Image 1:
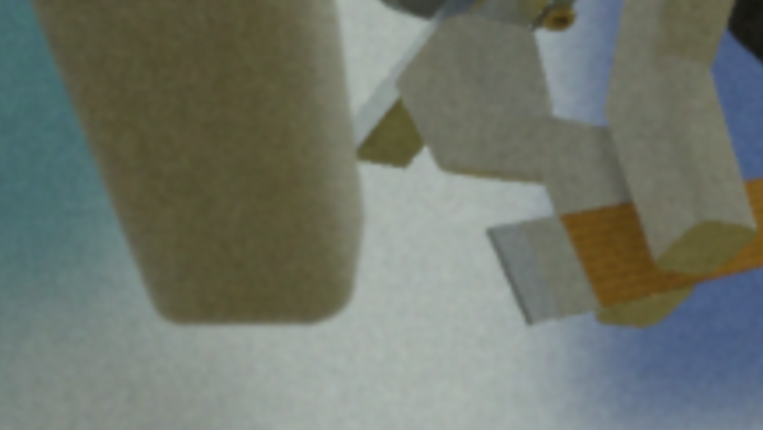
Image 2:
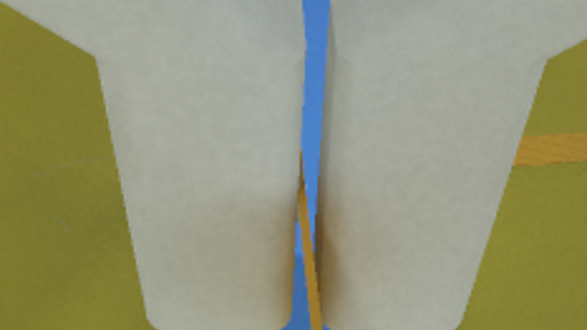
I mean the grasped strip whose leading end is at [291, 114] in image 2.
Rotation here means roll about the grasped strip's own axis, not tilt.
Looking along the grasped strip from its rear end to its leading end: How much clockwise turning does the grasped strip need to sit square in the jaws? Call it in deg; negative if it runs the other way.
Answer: 7.1
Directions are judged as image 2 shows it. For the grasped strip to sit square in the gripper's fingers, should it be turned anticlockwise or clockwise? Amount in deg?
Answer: Clockwise, 7.1°
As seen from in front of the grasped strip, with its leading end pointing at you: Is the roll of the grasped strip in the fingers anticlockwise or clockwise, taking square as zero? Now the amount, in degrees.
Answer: Clockwise, 7.1°
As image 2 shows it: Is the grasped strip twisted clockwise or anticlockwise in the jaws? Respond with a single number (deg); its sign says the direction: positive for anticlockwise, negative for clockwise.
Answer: 7.1
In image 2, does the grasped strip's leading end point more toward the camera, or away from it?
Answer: Away
